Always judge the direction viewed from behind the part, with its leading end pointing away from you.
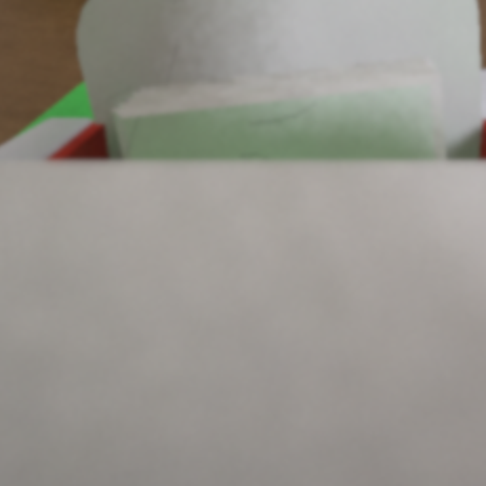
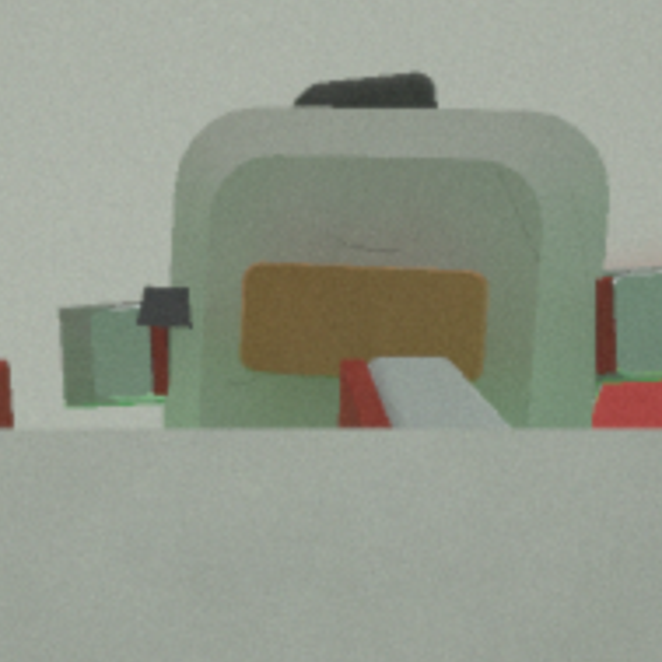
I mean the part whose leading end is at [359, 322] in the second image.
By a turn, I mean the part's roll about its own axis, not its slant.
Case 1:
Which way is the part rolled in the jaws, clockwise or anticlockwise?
anticlockwise
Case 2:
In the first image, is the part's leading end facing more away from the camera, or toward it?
away
